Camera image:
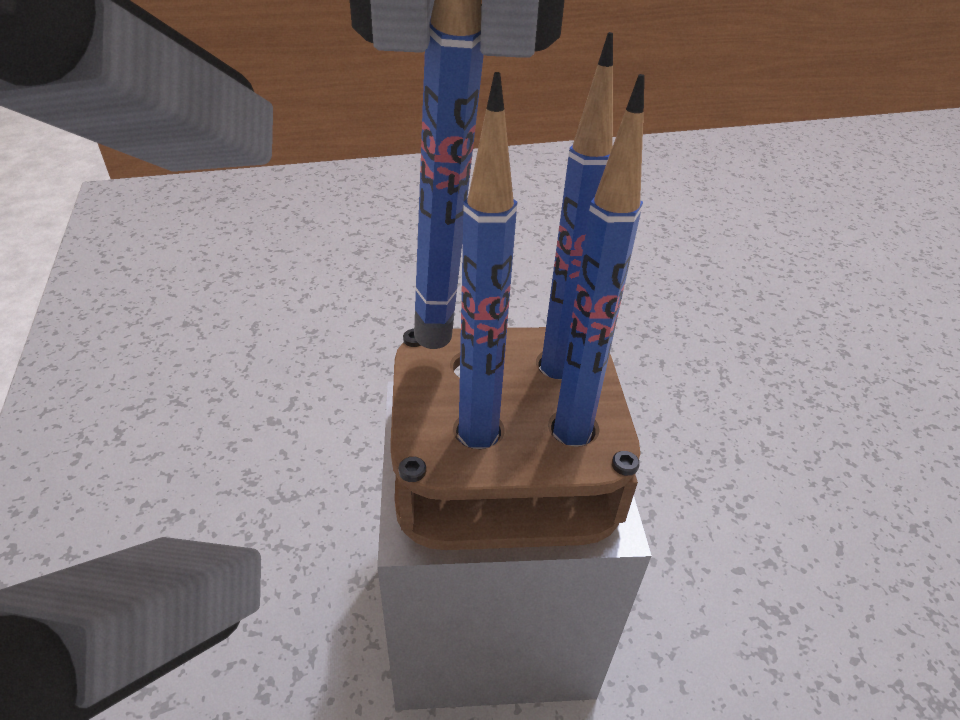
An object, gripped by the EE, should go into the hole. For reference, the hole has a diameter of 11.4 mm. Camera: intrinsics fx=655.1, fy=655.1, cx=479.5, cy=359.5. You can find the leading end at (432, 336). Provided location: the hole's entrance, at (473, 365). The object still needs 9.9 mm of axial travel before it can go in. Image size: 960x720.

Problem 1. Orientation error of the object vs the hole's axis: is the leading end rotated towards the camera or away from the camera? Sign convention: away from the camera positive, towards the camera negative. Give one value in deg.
12

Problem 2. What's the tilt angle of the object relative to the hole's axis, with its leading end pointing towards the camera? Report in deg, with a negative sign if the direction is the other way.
-12

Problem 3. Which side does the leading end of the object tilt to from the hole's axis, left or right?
left

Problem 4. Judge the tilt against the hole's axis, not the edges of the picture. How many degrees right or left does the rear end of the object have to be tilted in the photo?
4° left.

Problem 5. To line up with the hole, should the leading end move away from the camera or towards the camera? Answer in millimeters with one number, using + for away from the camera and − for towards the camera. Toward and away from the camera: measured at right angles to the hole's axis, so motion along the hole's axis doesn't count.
0
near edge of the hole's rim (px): (473, 379)
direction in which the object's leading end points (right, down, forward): [-0.10, 0.59, 0.80]
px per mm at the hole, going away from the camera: 2.4
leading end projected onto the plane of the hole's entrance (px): (433, 363)
